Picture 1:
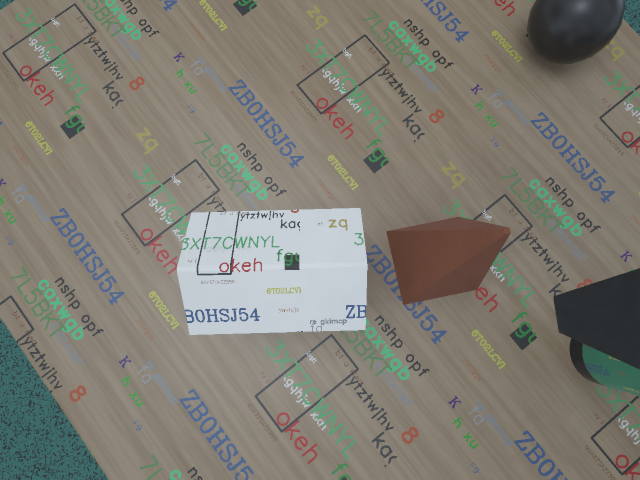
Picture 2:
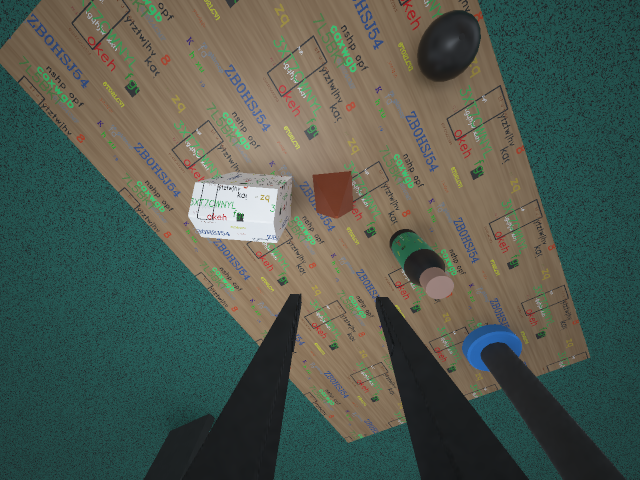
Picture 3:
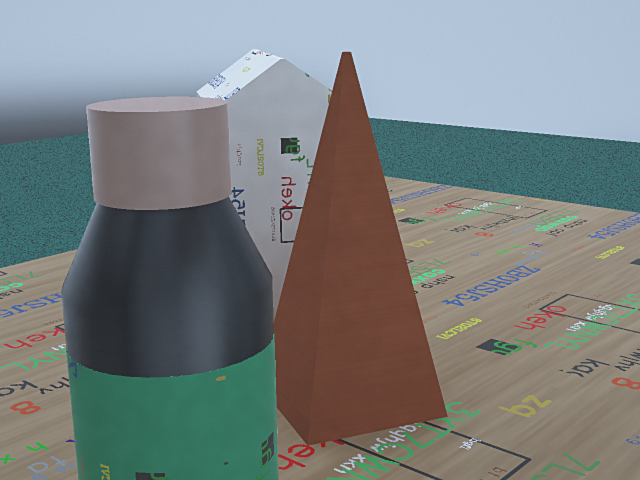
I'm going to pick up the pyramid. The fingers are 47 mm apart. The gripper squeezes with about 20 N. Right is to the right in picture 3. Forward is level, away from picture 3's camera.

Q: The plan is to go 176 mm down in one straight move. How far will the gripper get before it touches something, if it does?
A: All the way
